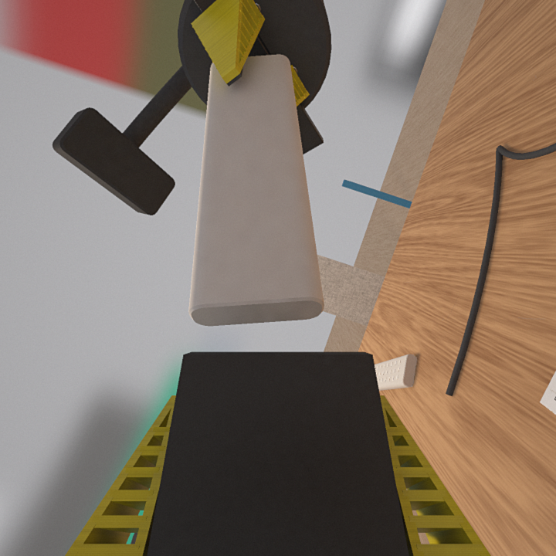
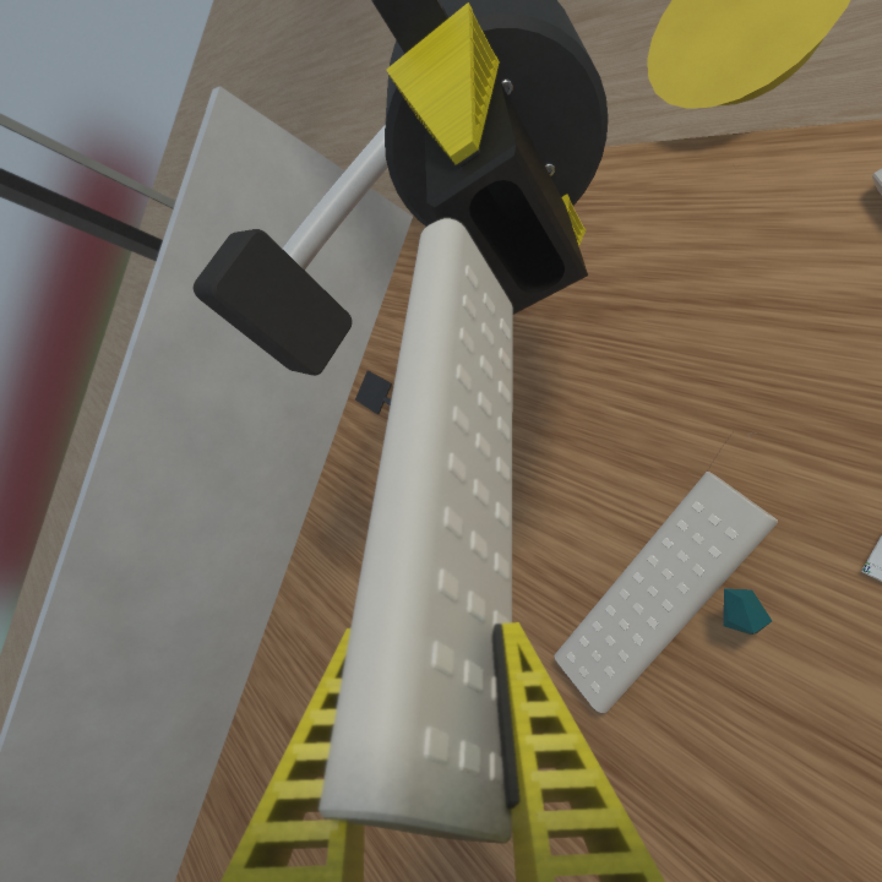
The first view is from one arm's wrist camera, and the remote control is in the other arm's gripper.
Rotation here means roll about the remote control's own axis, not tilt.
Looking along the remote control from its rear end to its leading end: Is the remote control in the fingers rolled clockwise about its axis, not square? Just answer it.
no

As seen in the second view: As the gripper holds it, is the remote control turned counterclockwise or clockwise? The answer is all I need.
counterclockwise
